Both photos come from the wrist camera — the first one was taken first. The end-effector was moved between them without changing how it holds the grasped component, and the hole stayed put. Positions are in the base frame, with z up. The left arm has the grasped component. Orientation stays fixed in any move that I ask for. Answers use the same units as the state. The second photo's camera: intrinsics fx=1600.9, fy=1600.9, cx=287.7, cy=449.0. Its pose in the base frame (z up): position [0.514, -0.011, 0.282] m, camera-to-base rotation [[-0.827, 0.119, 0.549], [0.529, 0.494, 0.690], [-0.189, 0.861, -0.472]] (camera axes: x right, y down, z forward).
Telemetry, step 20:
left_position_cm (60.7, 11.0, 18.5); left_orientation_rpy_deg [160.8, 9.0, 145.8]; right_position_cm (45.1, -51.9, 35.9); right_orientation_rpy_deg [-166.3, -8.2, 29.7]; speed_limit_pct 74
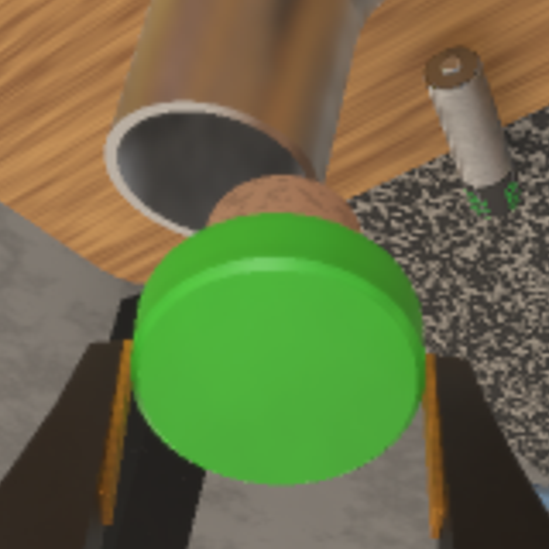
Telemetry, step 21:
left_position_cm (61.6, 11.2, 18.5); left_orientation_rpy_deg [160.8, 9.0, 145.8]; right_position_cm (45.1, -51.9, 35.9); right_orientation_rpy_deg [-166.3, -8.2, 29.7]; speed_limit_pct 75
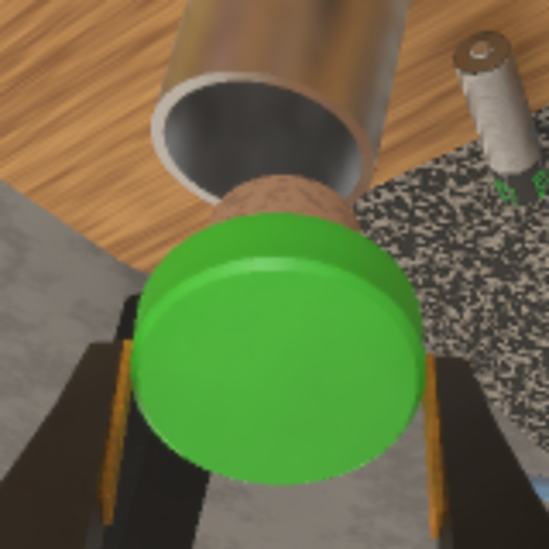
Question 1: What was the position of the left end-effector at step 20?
(60.7, 11.0, 18.5)

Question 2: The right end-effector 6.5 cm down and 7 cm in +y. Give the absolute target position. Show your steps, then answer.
Now at (45.1, -51.9, 35.9)
Move by (0.0, 7.0, -6.5)
x: 45.1 + 0.0 = 45.1
y: -51.9 + 7.0 = -44.9
z: 35.9 - 6.5 = 29.4
So: (45.1, -44.9, 29.4)

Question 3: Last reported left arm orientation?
[160.8, 9.0, 145.8]
